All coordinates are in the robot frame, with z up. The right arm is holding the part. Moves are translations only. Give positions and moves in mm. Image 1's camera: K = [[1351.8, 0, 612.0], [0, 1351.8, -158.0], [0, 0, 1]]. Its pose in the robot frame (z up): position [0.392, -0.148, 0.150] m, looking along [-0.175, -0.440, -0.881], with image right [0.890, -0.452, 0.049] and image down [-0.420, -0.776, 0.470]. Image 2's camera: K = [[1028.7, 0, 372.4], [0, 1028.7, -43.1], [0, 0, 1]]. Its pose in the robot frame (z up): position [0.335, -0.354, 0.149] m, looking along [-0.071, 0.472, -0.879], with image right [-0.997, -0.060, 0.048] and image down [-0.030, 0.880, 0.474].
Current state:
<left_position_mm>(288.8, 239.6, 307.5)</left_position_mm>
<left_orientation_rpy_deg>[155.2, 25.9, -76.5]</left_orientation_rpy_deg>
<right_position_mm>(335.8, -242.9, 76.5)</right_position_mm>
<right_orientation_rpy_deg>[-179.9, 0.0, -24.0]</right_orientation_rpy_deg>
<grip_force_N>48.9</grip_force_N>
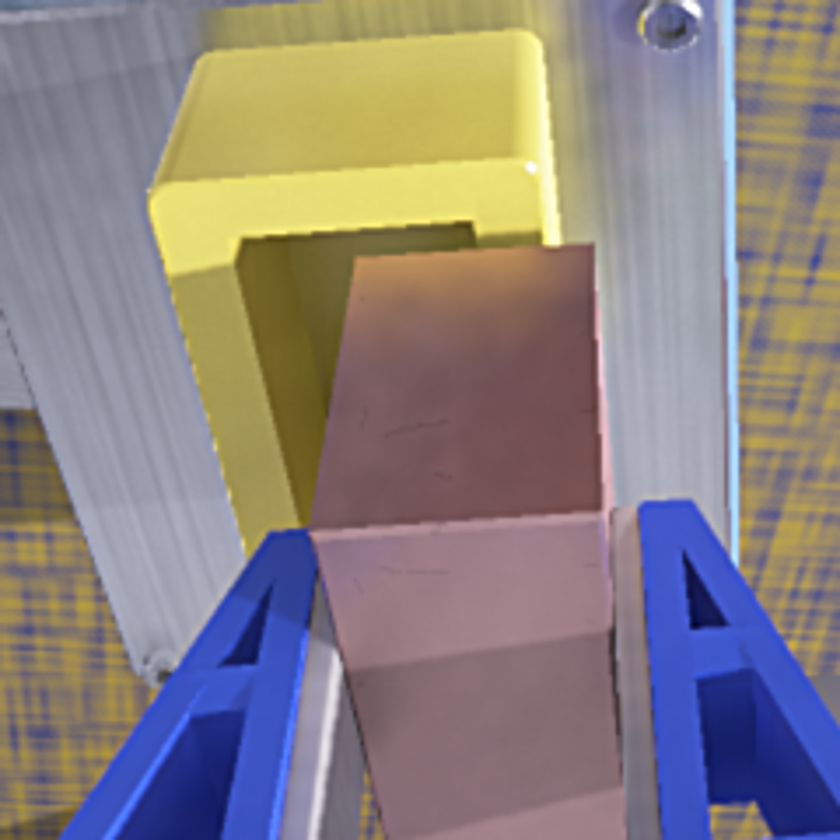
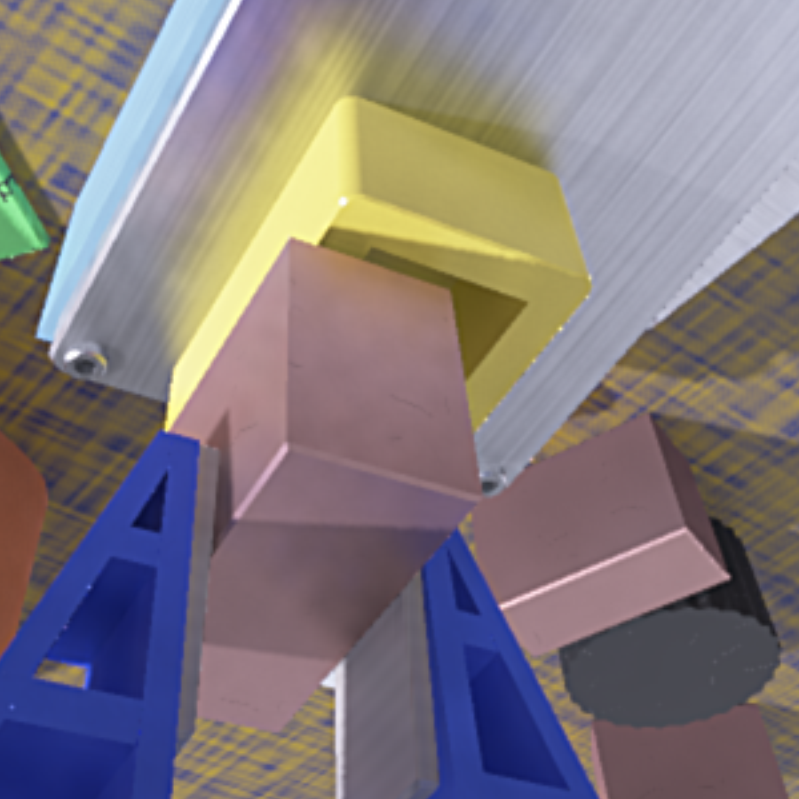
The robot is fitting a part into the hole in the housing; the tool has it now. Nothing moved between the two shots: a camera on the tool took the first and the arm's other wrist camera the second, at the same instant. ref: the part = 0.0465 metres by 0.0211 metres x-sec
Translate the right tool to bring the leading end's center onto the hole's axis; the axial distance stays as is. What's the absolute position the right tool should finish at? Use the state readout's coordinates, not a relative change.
(325.7, -237.9, 76.5)

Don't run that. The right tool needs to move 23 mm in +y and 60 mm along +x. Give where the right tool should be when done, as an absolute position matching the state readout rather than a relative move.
(395.8, -219.9, 76.5)

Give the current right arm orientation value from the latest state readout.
[-179.9, 0.0, -24.0]
